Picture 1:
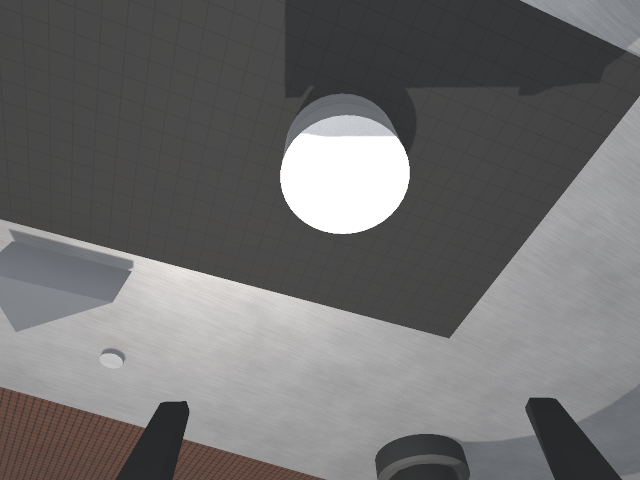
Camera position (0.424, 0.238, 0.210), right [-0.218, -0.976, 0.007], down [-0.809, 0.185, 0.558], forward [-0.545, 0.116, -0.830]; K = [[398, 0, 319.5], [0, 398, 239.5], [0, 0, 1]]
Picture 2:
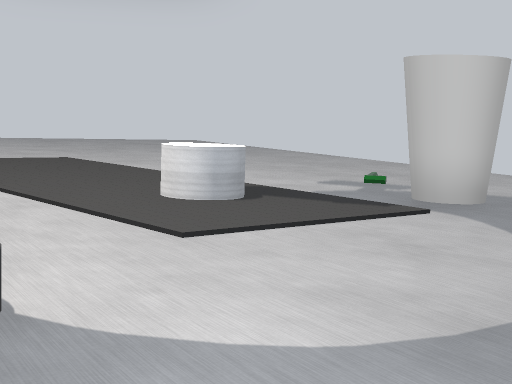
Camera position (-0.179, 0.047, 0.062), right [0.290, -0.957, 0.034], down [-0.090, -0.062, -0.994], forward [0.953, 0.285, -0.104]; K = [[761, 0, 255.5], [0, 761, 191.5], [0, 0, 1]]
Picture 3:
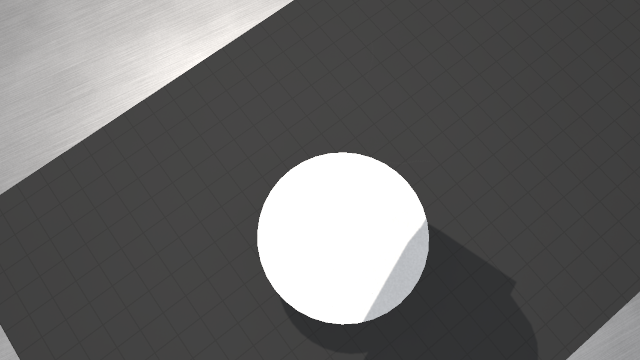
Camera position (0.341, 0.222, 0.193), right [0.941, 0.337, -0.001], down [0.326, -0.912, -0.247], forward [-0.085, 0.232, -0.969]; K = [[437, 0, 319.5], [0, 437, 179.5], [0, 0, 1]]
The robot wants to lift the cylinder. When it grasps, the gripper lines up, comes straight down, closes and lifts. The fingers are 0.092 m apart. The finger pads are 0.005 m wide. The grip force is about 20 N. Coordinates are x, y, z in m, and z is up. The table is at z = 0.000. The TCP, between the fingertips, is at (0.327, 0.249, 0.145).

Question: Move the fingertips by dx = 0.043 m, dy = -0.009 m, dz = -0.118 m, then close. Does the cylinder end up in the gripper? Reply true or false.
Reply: false
